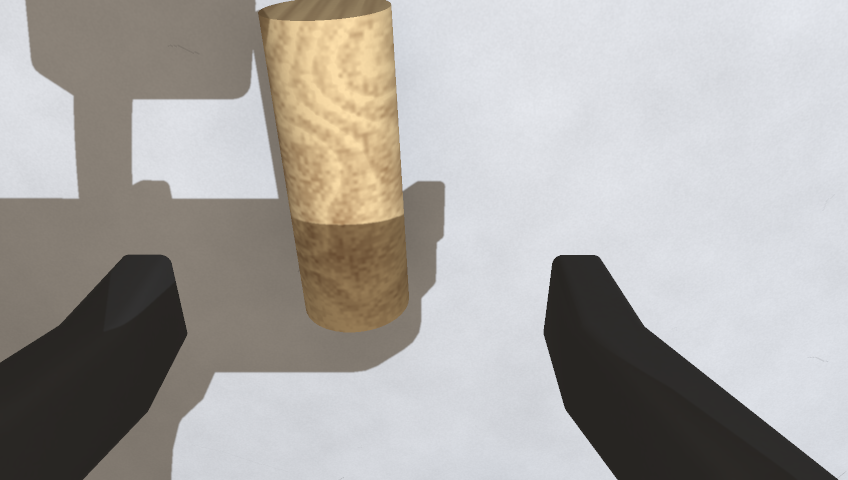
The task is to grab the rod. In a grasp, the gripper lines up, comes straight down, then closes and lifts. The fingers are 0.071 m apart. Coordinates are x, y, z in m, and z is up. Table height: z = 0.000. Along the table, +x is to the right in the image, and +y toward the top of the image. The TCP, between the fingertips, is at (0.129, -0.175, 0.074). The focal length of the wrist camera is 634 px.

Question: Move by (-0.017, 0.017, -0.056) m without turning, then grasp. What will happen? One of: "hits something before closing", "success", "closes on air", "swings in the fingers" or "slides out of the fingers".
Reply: success

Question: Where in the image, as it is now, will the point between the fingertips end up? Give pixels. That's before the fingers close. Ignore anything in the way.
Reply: (309, 116)

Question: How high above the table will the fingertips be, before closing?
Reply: 0.017 m

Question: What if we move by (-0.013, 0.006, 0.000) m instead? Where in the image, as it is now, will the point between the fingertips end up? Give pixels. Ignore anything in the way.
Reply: (293, 274)

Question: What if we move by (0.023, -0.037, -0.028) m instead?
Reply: (468, 354)

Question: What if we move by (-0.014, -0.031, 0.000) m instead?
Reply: (307, 415)

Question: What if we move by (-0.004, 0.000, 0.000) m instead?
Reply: (342, 298)

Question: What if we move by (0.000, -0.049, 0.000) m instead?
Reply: (374, 471)

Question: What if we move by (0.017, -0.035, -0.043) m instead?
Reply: (442, 311)

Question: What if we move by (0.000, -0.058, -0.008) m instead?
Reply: (377, 471)

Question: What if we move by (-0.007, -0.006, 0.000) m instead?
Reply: (332, 323)
